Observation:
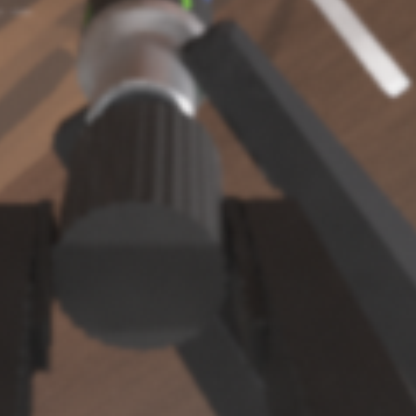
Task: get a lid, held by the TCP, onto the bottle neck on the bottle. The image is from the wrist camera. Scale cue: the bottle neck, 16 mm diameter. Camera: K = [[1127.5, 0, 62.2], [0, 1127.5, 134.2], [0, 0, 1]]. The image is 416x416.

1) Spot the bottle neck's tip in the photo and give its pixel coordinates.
(140, 129)
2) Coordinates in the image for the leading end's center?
(144, 168)
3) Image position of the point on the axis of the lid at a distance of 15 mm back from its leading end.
(141, 222)
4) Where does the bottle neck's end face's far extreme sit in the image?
(137, 174)
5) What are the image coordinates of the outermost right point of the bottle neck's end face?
(193, 133)
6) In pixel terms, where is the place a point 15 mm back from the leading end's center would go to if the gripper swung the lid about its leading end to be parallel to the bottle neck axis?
(140, 229)
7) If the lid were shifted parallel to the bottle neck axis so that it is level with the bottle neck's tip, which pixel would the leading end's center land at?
(147, 129)
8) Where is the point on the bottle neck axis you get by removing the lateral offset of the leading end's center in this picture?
(137, 167)
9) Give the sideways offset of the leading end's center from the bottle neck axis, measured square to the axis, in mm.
1.1
